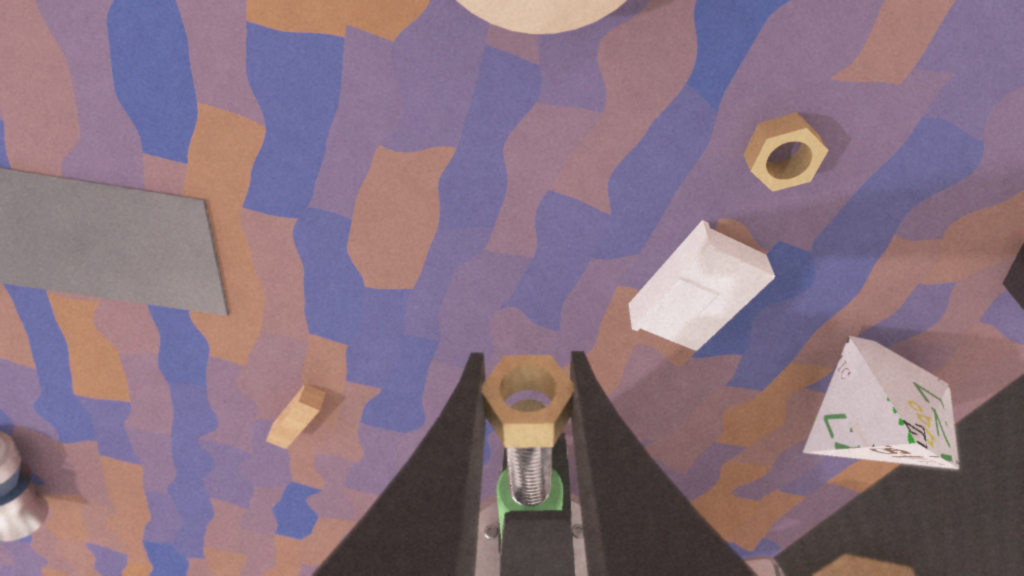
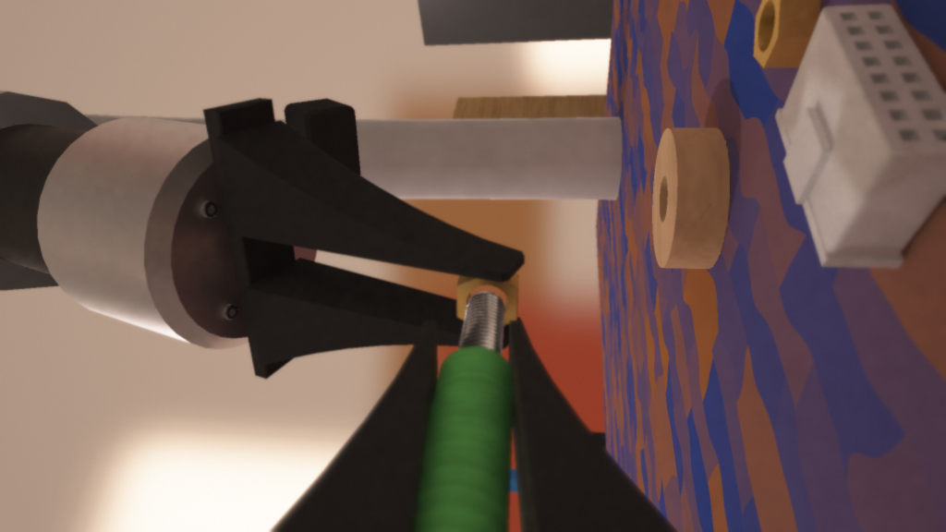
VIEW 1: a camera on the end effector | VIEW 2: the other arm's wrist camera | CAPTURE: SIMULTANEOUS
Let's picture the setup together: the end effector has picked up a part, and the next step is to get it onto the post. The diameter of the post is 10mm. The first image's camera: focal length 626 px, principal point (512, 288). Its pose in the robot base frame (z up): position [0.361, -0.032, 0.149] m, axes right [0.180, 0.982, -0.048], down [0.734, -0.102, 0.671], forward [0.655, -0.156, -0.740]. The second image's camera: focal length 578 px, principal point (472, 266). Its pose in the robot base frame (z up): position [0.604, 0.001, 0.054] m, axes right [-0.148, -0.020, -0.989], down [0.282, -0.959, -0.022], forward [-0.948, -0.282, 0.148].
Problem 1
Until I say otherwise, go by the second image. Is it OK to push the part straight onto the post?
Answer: Yes. It's lined up and straight, so slide it straight on.
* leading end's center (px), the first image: (528, 412)
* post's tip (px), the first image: (528, 418)
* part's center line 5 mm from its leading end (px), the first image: (528, 398)
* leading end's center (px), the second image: (487, 303)
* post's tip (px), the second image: (486, 306)
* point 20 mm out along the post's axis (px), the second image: (490, 272)
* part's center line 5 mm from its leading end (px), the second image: (488, 294)
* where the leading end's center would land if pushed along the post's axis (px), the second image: (486, 306)
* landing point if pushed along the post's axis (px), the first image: (528, 417)
